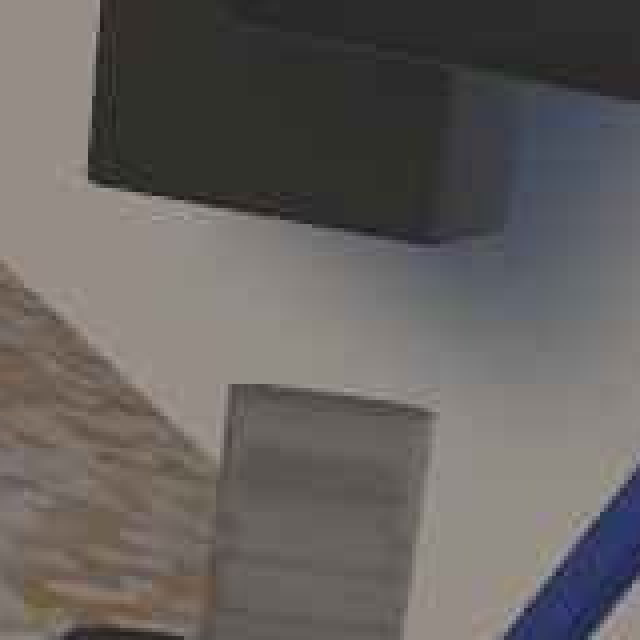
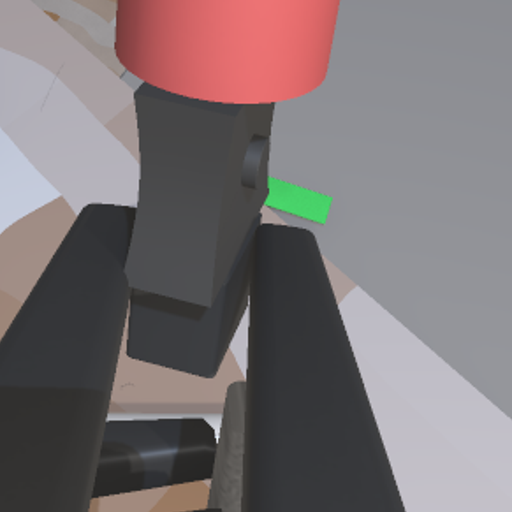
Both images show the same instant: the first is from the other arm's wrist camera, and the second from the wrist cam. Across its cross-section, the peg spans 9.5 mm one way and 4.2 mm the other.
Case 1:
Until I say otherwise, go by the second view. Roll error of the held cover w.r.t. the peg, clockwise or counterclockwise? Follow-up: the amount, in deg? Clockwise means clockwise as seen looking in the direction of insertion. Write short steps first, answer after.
Across its leading end, its midline runs from x=147, y=319 to x=232, y=341
Matched to the peg, that would run from x=144, y=327 to x=233, y=332
So it's rolled about 20° clockwise
So: Clockwise, 20°
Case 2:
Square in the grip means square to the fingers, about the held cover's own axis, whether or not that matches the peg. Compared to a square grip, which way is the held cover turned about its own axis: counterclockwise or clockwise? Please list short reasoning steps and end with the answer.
Across its leading end, its midline runs from x=147, y=319 to x=232, y=341
Square in the fingers, that would run from x=144, y=324 to x=233, y=335
So it's rolled about 13° clockwise
So: Clockwise
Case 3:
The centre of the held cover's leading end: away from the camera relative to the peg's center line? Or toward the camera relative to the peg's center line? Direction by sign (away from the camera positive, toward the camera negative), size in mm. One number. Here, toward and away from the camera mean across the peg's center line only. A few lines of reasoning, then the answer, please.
The second view: leading end at x=189, y=330, peg at x=246, y=407
The first view: leading end at x=299, y=207, peg at x=332, y=401
Let g be the gap along the axis, d the offset away from the second view's camera, and s the offset to the right in the second view
s ≈ -7.8 mm
In the second view it looks 7.2 mm out along the axis: 0.76 g + 0.65 d + 0.03 s = 7.2
In the first view it looks -2.4 mm across the axis (right is positive): -0.99 d + 0.17 s = -2.4
Solving: g = 8.9 mm, d = 1.1 mm
So: 1.1
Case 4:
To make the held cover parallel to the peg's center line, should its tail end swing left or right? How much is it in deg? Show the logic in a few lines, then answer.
Leading end at x=189, y=330
30 mm back along its center line: x=219, y=77
If it were straight, that would be at x=224, y=78
The difference has a component of 5.0 px left
At about 10.59 px/mm, that's 5.0 / 10.59 = 0.5 mm
Its tail end leans asin(0.5 / 30) = 1° that way, so its leading end points right
So: Right, 1°
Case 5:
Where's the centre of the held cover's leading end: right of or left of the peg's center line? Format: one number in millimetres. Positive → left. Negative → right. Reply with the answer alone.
7.8
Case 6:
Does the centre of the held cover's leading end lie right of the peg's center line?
No
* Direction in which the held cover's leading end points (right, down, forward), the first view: [-0.13, 0.91, 0.40]
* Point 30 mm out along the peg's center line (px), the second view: x=289, y=179
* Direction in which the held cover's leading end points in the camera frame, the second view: [-0.12, 0.79, 0.60]
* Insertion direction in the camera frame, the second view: [-0.13, 0.79, 0.60]
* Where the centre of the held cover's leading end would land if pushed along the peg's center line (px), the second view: x=180, y=390
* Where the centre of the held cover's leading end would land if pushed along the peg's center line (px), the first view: x=273, y=423
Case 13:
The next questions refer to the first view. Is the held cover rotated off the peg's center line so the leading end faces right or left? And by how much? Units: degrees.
0°
